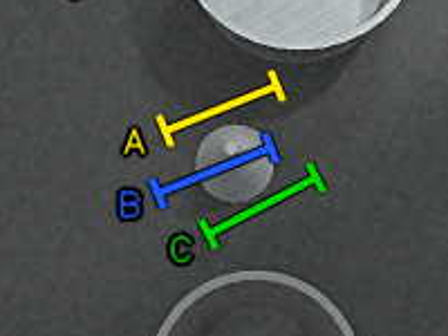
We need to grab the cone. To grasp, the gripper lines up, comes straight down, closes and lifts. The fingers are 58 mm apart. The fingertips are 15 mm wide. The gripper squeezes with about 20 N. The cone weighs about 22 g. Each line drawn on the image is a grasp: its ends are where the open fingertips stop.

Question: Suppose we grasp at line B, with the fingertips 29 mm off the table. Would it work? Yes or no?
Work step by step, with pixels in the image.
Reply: Open fingertips: [157, 193] and [270, 147]
Way in: clear.
The fingers overlap it by 21 mm from their tips.
Width at the pads: 19 mm
Once gripped, the pads press on it about 20° from head-on.
Weight: about 22 g
Center of mass: [233, 159], 3 mm horizontally from the middle of where it's gripped
The pads can hold that.
Answer: Yes
